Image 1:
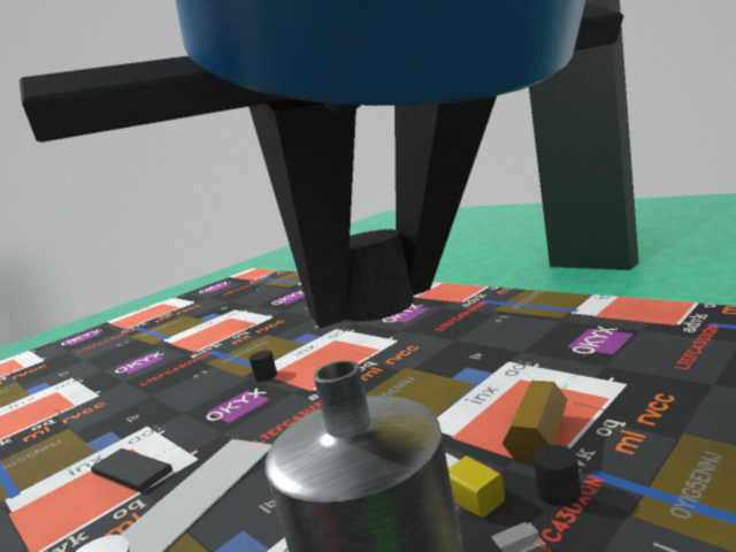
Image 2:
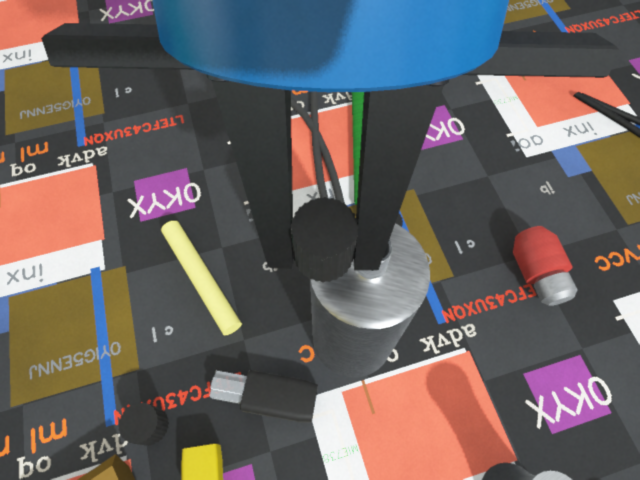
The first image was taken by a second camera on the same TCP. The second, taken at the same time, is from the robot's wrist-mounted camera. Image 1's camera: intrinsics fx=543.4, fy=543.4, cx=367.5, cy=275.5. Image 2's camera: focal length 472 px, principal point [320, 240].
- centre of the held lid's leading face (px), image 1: [378, 307]
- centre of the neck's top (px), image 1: [336, 370]
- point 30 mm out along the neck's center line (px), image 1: [304, 235]
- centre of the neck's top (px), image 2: [375, 247]
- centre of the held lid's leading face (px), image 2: [323, 254]
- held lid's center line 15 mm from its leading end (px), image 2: [324, 229]
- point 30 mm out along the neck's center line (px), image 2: [389, 194]
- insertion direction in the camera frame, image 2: [0.00, 0.44, 0.90]
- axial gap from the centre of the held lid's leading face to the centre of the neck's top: 8.0 mm
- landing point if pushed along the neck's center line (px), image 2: [323, 265]
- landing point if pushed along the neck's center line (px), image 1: [384, 339]
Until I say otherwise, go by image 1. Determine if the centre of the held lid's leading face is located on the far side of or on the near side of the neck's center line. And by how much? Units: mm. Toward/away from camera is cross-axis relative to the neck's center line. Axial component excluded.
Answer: far side, 11.2 mm
